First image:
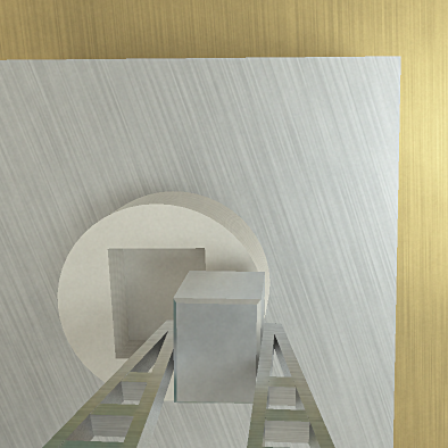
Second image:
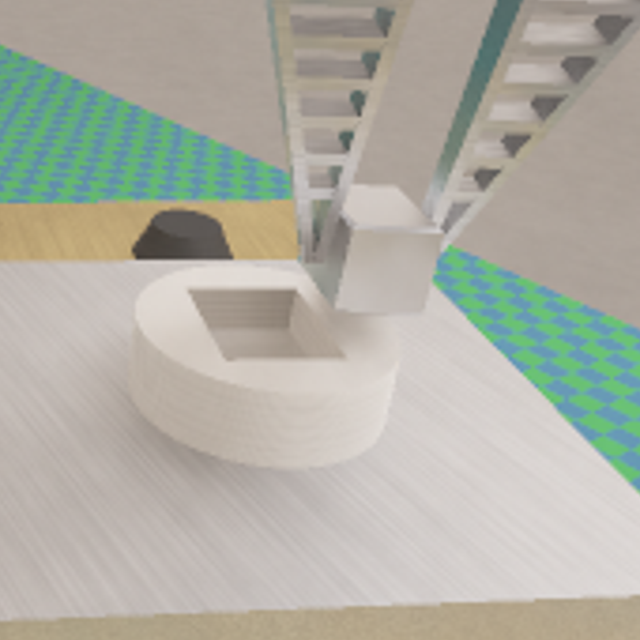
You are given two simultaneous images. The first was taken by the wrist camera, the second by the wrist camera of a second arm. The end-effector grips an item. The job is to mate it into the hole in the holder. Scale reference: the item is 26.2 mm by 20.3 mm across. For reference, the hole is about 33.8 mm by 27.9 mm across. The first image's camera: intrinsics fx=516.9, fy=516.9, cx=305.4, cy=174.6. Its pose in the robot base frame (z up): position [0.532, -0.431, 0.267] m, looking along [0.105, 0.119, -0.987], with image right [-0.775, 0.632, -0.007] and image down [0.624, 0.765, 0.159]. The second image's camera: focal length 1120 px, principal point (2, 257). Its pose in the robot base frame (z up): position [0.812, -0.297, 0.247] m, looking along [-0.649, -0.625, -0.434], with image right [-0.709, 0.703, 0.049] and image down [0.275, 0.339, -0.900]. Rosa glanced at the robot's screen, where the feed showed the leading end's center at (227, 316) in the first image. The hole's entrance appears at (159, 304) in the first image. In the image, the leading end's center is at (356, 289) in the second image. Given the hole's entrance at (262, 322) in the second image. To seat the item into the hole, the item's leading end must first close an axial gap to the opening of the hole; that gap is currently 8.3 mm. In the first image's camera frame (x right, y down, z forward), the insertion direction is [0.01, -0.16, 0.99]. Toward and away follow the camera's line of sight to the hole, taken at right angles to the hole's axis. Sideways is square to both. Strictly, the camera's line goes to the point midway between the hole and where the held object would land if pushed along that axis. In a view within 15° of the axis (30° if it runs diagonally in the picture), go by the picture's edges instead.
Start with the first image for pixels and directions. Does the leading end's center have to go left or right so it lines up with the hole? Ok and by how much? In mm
left, 18 mm

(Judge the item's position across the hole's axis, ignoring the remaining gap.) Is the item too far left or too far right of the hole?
right

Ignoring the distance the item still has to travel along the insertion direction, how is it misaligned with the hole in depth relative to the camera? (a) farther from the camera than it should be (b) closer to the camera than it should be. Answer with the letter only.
b

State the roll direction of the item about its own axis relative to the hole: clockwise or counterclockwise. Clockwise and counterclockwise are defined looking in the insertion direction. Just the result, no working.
clockwise

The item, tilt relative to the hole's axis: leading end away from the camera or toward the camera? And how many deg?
away, 2°
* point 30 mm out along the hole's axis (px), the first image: (122, 356)
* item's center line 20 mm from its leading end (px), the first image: (217, 351)
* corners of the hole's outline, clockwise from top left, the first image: (107, 248), (204, 248), (209, 358), (115, 358)
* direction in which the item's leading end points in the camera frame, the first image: [-0.03, -0.14, 0.99]
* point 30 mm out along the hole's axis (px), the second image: (283, 202)
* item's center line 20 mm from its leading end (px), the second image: (375, 209)
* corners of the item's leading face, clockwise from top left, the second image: (301, 265), (375, 269), (416, 316), (335, 312)
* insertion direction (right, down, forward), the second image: [-0.05, 0.90, 0.43]
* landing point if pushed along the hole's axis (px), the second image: (350, 321)
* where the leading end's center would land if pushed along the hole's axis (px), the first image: (231, 303)

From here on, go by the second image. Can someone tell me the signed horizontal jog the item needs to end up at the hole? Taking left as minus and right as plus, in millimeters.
-19 mm

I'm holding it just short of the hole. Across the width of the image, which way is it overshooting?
To the right.
